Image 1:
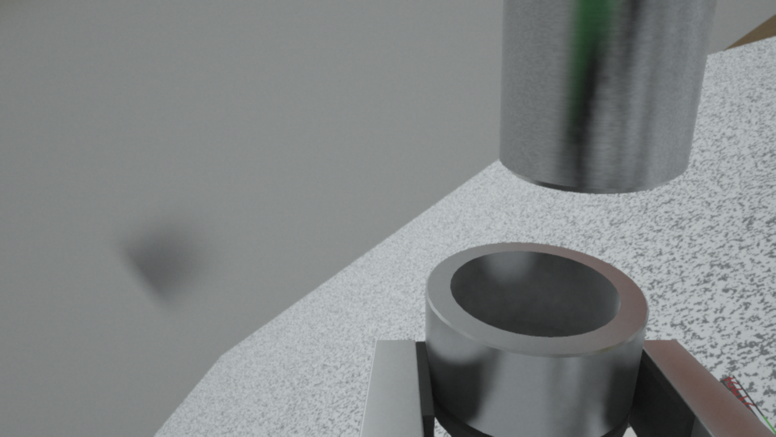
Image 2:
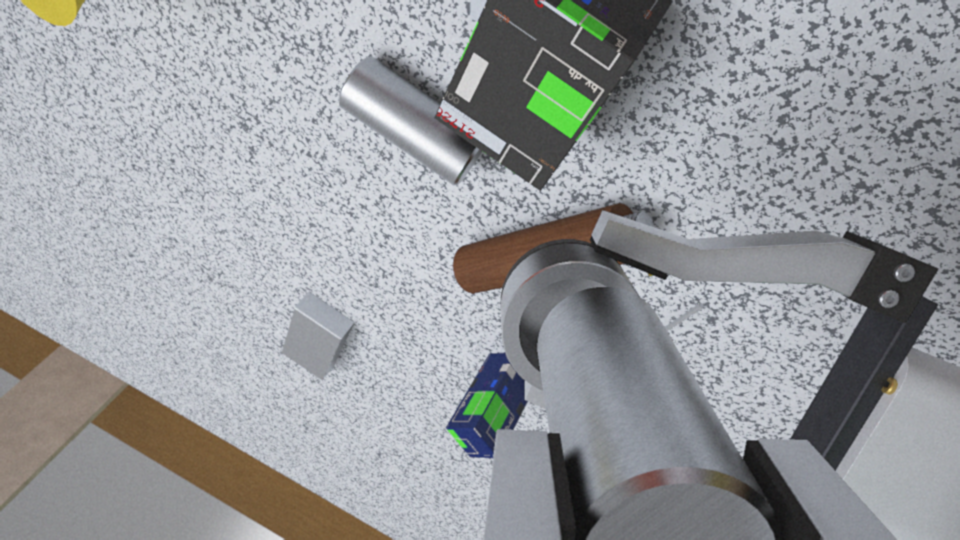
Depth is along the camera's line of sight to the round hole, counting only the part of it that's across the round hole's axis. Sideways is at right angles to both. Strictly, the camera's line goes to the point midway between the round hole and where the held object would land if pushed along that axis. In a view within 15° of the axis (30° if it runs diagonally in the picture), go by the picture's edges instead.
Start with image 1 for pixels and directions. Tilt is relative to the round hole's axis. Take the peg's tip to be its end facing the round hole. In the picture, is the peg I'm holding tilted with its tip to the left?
No
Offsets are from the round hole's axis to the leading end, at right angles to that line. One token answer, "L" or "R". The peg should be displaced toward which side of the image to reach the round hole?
L
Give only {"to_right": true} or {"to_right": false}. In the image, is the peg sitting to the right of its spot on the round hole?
{"to_right": true}
